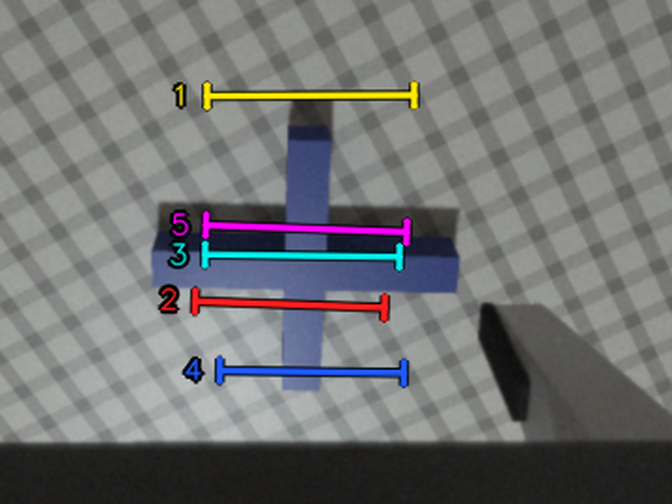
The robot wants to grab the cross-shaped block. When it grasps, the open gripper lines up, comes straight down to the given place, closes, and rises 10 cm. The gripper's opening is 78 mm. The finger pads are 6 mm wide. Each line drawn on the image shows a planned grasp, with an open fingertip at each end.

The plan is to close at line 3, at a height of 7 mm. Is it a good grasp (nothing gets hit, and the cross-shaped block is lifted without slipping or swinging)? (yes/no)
no
